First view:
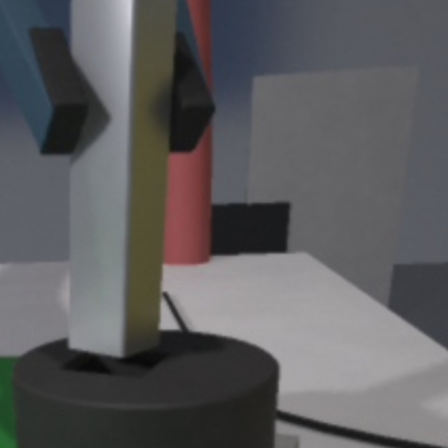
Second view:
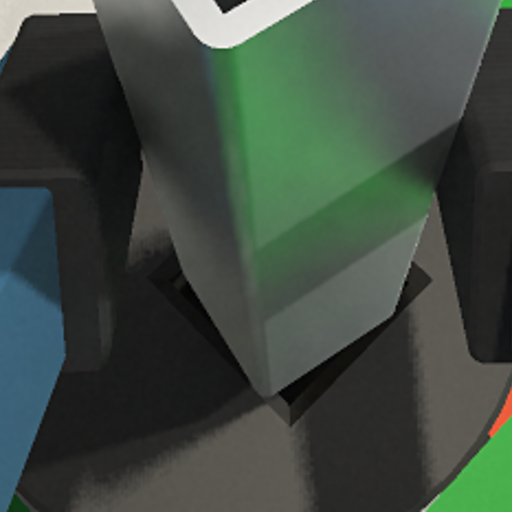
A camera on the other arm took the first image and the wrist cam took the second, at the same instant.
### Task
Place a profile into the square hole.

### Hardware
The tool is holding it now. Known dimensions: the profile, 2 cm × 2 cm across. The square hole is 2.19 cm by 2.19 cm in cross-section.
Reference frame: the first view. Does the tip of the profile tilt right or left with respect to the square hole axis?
left

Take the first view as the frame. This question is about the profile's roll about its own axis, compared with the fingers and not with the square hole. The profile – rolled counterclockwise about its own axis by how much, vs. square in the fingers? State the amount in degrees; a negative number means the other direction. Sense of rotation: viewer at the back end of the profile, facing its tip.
32

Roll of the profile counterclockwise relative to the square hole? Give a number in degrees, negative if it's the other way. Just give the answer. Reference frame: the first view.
-12

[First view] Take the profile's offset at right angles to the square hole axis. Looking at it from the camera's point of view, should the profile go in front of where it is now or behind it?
front

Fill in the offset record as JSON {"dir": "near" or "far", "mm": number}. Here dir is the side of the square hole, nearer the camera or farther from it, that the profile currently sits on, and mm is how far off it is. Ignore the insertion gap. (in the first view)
{"dir": "far", "mm": 2.0}

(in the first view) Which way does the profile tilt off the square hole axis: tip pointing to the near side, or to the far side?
near side

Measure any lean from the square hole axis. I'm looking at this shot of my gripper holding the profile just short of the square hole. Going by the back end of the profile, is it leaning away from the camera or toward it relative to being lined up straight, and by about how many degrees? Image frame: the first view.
Away from the camera, 2°

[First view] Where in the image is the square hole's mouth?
(115, 361)

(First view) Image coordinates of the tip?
(114, 345)

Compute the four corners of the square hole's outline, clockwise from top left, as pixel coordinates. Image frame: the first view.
(65, 368), (95, 348), (162, 354), (137, 375)

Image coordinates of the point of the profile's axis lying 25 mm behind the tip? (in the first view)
(116, 260)

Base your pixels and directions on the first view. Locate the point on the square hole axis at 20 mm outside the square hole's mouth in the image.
(114, 293)

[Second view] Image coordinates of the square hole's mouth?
(290, 278)

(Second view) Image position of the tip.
(287, 287)

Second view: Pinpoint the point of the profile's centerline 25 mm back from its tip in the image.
(287, 240)

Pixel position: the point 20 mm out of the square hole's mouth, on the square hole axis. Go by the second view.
(298, 240)

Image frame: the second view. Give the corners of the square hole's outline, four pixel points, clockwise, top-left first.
(168, 277), (290, 161), (411, 279), (290, 403)

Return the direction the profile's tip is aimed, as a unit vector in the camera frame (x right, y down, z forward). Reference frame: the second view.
[-0.01, 0.39, 0.92]

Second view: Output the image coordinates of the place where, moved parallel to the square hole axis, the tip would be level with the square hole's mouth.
(286, 294)

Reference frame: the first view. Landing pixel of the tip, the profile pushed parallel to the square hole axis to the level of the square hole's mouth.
(114, 359)
